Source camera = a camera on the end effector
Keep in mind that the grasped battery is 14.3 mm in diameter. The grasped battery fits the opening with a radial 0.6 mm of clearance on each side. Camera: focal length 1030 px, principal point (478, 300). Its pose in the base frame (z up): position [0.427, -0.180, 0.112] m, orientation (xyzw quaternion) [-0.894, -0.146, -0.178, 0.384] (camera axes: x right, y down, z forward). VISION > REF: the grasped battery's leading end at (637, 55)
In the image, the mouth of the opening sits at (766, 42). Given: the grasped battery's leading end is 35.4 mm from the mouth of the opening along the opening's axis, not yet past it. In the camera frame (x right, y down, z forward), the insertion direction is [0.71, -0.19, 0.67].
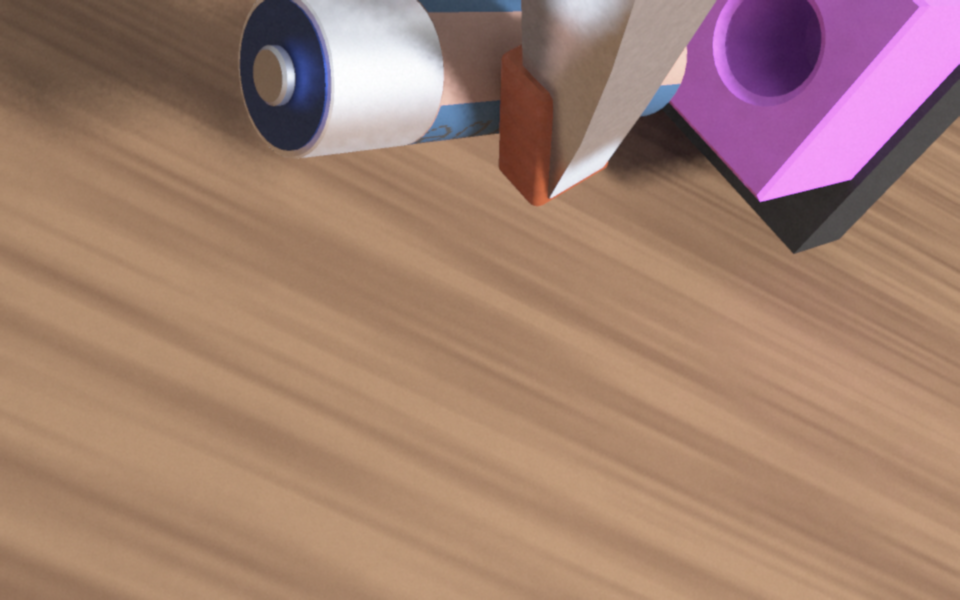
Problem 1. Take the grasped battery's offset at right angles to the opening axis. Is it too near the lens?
Yes
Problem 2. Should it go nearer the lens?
No
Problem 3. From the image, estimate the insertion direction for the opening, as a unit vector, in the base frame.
[0.70, 0.71, 0.00]
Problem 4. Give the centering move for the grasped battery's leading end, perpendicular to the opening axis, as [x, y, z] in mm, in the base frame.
[-2.3, 2.3, -2.1]
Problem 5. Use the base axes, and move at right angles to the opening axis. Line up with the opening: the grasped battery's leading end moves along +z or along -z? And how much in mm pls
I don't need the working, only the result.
2.1 mm -z
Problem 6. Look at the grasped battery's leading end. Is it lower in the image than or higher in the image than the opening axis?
Lower
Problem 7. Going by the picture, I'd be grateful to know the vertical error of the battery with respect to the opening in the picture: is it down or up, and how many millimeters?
Down, 0.7 mm
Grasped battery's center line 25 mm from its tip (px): (487, 63)
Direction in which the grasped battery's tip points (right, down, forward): [0.71, -0.19, 0.67]
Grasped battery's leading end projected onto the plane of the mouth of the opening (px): (791, 46)
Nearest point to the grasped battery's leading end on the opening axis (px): (612, 50)
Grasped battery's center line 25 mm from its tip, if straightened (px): (487, 63)
